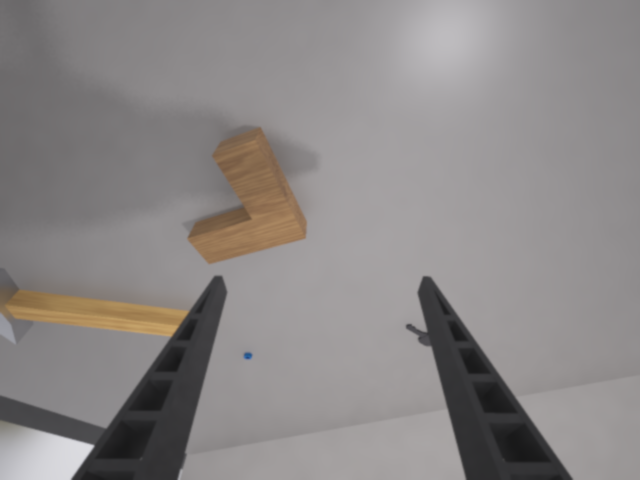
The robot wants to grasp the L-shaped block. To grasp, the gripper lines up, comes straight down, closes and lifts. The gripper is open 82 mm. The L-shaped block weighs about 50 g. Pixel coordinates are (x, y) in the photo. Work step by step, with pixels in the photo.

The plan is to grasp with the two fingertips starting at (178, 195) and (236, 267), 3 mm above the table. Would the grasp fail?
Way in: clear.
The fingers overlap it by 18 mm from their tips.
Width at the pads: 29 mm
Once gripped, the pads press on it head-on.
Weight: about 50 g
Center of mass: (251, 211), 49 mm horizontally from the middle of where it's gripped
The pads can hold that.
Answer: No
